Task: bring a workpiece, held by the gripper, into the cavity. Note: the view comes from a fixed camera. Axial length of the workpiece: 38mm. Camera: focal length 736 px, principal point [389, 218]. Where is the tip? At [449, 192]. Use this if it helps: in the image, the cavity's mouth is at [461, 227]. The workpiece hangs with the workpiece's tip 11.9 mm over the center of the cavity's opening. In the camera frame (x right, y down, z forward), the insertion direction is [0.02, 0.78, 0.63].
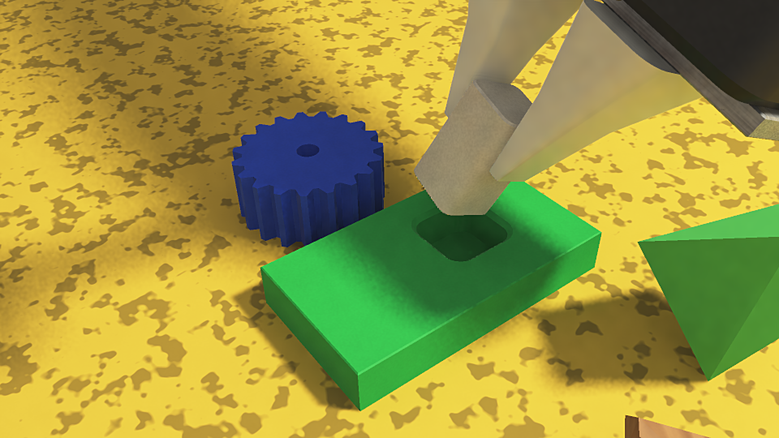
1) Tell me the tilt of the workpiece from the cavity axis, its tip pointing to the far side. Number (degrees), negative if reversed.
-3
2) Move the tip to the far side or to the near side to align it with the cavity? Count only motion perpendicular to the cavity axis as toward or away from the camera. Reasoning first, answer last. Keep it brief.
Tip at [449, 192], cavity at [461, 227]
Gap along the axis ≈ 11.9 mm
Pushed straight in, it lands at [448, 220]
Its miss has a component of 6.7 px to the far side
Scale that way ≈ 1.86 px/mm
Offset = 6.7 / 1.86 = 3.6 mm
Final answer: Near side
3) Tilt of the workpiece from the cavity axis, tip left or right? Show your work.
Tip at [449, 192]
30 mm back along its center line: [499, 123]
If it were straight, that would be at [452, 113]
The difference has a component of 47.1 px right
At about 3.27 px/mm, that's 47.1 / 3.27 = 14.4 mm
Its upper end leans asin(14.4 / 30) = 29° that way, so its tip points left
Final answer: Left
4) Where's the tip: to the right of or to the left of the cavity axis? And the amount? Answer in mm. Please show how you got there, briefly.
Tip at [449, 192], cavity at [461, 227]
Gap along the axis ≈ 11.9 mm
Pushed straight in, it lands at [448, 220]
Its miss has a component of 13.8 px left
Scale that way ≈ 2.96 px/mm
Offset = 13.8 / 2.96 = 4.7 mm
Final answer: Left, 4.7 mm
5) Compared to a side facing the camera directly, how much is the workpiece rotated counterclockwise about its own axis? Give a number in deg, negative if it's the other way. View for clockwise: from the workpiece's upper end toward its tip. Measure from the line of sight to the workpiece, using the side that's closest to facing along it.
-35
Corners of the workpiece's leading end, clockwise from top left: [411, 169], [455, 171], [487, 214], [442, 215]
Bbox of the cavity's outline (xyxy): [409, 196, 514, 262]
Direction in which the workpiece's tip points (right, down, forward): [-0.47, 0.69, 0.56]
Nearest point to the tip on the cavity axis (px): [463, 199]
